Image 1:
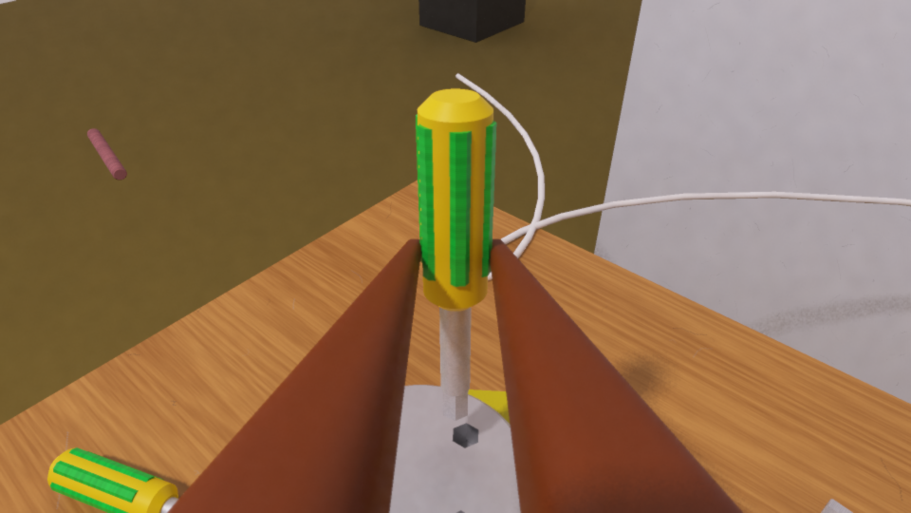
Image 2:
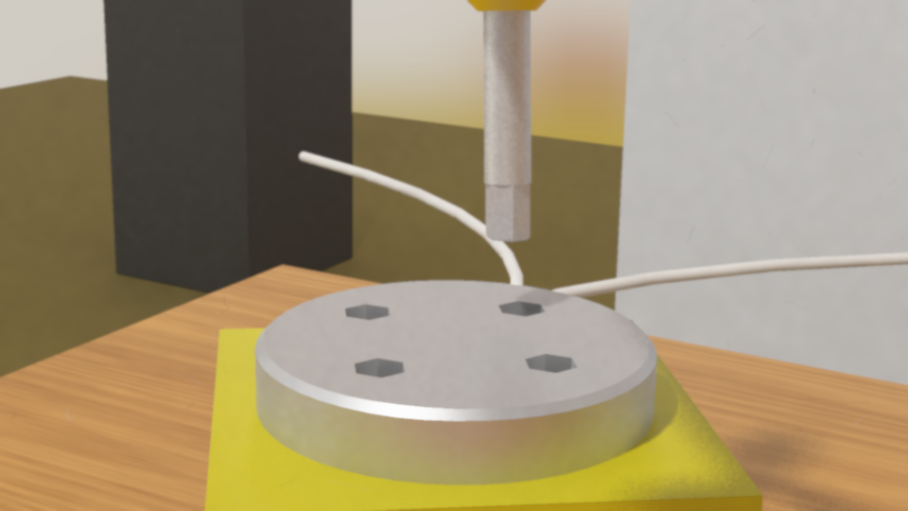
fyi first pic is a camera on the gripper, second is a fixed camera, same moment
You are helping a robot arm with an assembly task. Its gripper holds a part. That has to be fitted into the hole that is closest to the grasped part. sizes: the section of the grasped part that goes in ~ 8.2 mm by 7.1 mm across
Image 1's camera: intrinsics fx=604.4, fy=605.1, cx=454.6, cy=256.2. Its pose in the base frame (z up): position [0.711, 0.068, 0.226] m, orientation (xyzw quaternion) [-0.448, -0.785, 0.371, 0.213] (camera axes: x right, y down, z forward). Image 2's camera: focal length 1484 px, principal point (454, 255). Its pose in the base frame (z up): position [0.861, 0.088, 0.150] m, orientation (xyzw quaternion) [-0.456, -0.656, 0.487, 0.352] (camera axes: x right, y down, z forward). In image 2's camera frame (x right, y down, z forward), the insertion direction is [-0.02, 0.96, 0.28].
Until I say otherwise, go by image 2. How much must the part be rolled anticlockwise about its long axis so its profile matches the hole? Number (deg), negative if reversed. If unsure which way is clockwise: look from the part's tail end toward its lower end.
-4
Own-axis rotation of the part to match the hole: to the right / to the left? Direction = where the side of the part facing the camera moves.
left
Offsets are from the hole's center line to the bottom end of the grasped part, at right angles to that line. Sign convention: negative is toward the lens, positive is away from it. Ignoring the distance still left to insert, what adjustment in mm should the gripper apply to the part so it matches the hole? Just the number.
1.9
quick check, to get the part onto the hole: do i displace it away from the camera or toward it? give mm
away from the camera, 1.9 mm
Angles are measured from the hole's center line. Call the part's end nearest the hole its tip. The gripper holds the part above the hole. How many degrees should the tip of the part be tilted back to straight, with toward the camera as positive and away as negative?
-8°
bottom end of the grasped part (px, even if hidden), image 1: (455, 411)
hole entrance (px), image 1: (465, 435)
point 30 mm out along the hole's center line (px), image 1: (467, 371)
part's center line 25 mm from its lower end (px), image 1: (455, 344)
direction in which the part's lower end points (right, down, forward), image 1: [0.00, 0.85, 0.52]
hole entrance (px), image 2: (521, 308)
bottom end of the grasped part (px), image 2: (508, 238)
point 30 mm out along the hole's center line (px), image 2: (526, 145)
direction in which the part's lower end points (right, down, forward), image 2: [0.01, 0.99, 0.15]
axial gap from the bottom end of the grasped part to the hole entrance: 13.5 mm
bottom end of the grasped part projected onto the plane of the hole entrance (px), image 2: (505, 311)
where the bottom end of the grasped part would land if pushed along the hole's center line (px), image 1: (455, 438)
